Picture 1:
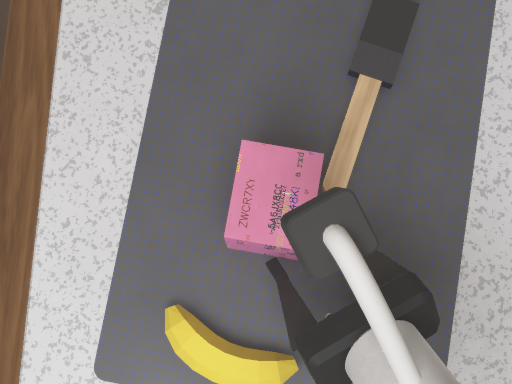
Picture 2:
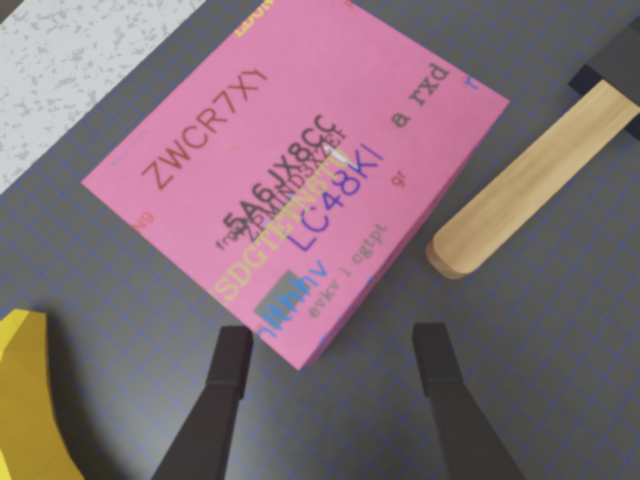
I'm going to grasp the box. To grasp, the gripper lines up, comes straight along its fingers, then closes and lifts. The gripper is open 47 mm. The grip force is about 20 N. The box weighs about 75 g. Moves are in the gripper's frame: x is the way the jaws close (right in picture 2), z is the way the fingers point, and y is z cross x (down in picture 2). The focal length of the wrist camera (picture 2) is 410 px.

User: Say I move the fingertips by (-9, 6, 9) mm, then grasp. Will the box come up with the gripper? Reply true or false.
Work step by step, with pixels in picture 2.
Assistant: Open fingertips: (230, 325) and (375, 322)
Their height above the table: 17 mm
Way in: clear.
The fingers overlap it by 17 mm from their tips.
They meet a corner or a slope.
That's too steep for friction to hold.
Answer: false
